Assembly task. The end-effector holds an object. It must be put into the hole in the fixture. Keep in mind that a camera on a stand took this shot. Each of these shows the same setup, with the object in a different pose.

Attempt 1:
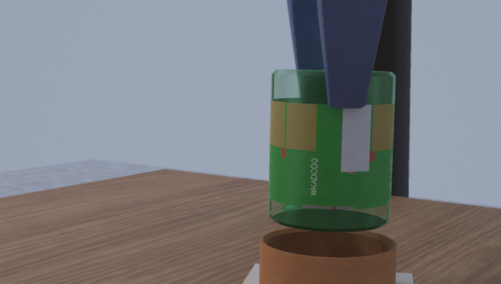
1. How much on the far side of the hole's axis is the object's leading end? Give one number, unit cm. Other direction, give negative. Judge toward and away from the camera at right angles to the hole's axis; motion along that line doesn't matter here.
0.00
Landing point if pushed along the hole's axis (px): (327, 240)

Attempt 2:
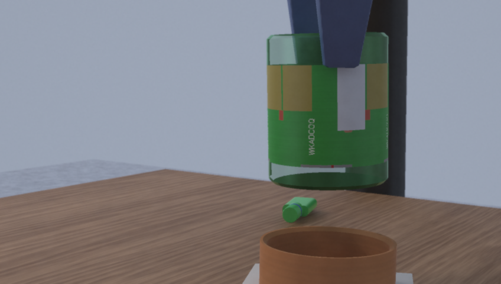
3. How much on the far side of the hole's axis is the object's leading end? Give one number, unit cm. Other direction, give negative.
1.01
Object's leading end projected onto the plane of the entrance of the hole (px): (326, 236)

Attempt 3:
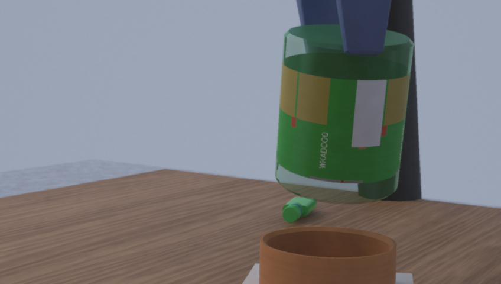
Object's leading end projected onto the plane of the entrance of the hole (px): (333, 240)
